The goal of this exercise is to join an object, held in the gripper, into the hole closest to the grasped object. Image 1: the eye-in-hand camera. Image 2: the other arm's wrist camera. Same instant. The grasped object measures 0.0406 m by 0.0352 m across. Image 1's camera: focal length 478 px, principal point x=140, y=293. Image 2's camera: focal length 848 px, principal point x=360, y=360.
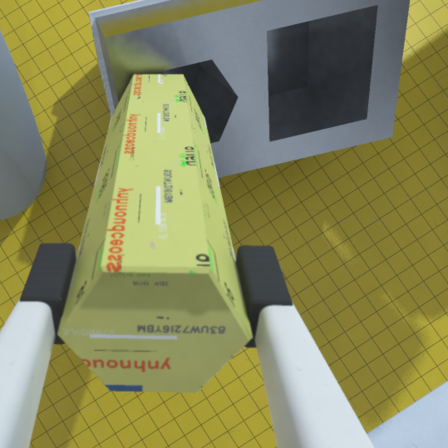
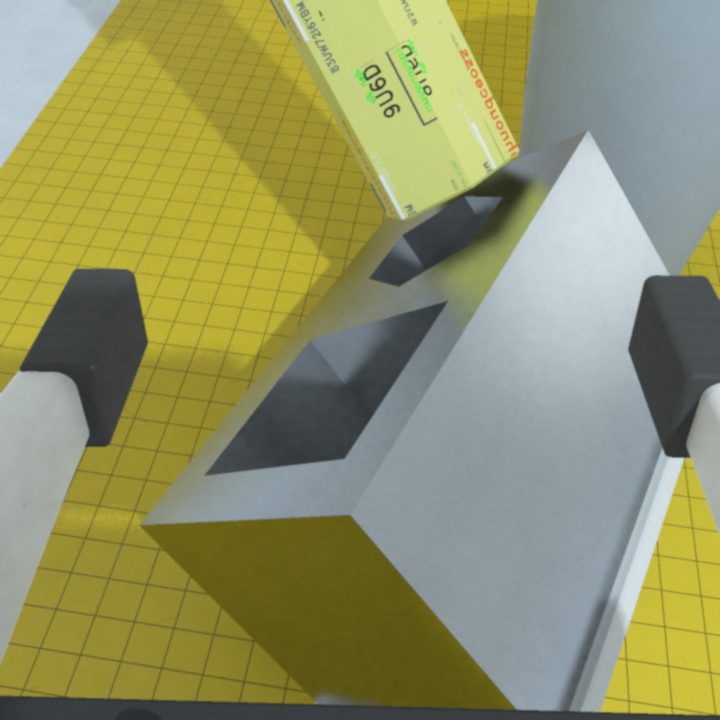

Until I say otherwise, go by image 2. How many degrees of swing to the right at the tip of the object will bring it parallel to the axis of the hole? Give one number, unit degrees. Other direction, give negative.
6

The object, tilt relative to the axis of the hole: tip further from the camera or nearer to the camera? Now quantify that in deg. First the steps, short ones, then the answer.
If it were straight, the object would be seen about 74° from end-on
It's seen about 82° from end-on
Its back end leans 82 - 74 = 8° further from the camera, so its tip points nearer to the camera
=> 8° nearer

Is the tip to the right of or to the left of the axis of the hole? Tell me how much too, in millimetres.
11.5 mm right

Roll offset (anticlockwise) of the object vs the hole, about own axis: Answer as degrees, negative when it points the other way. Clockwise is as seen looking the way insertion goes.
-10

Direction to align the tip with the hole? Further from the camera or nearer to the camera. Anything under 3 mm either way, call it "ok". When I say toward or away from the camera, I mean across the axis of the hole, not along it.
nearer

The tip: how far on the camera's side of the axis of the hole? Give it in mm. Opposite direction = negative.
-12.4
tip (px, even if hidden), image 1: x=157, y=117
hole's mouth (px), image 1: x=193, y=107
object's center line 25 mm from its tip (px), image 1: x=157, y=138
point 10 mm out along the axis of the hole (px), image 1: x=198, y=113
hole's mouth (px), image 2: x=433, y=239
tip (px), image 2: x=452, y=187
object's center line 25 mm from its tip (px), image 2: x=408, y=102
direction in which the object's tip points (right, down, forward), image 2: [0.49, 0.84, 0.25]
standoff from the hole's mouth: 5.0 mm
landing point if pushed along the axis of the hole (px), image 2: x=461, y=202
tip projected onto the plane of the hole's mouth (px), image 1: x=155, y=114
